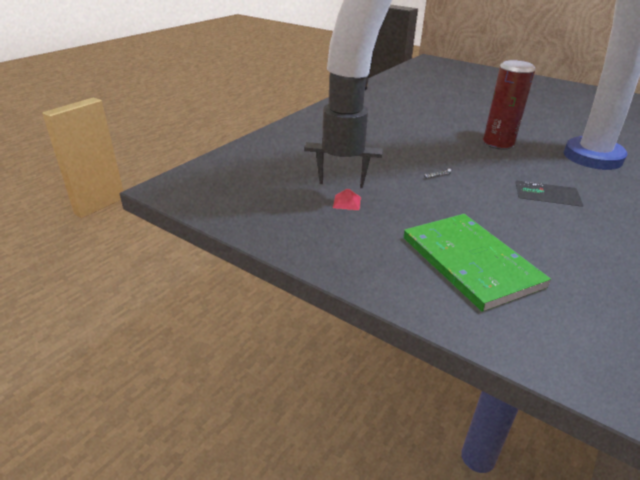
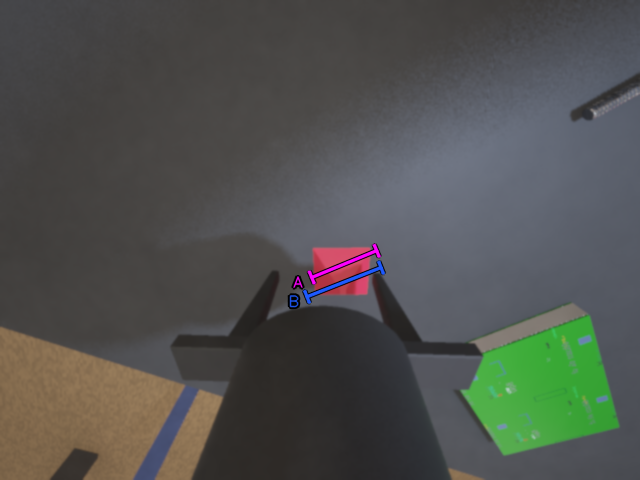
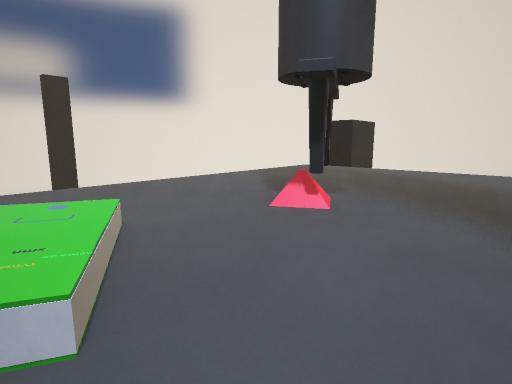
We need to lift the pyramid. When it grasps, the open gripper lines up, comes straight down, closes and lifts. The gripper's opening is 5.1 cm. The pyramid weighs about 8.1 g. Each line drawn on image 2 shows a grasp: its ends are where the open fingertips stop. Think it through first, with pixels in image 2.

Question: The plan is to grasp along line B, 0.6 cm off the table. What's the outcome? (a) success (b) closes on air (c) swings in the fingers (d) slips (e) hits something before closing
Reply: Open fingertips: (306, 296) and (381, 267)
Way in: clear.
The fingers overlap it by 1.4 cm from their tips.
They meet a corner or a slope.
That's too steep for friction to hold.
Answer: d
